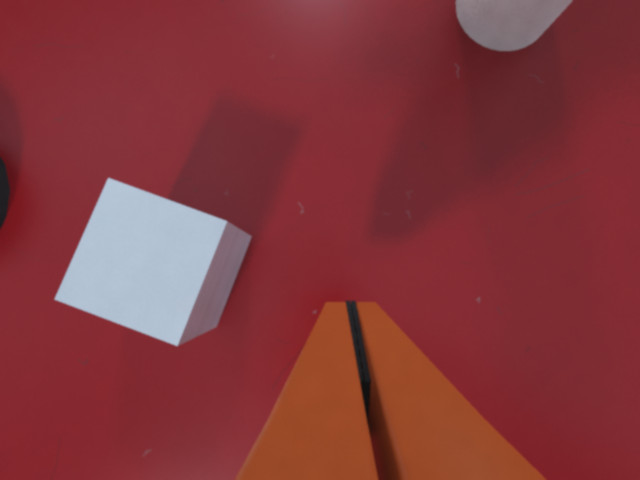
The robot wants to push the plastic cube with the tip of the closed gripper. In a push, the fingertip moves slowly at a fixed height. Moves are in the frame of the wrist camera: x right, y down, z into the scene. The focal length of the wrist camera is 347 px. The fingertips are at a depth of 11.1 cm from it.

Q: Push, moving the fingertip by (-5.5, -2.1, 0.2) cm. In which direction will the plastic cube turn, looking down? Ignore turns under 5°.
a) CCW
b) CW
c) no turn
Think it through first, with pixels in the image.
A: The push goes from (349, 322) to (178, 254).
In the image, it goes mostly left.
The center of mass is at (169, 262). Projected to the push's height, it's at (151, 260).
The push's line passes above the center of mass.
Pushing left, above the center of mass, turns it counterclockwise.
Answer: a
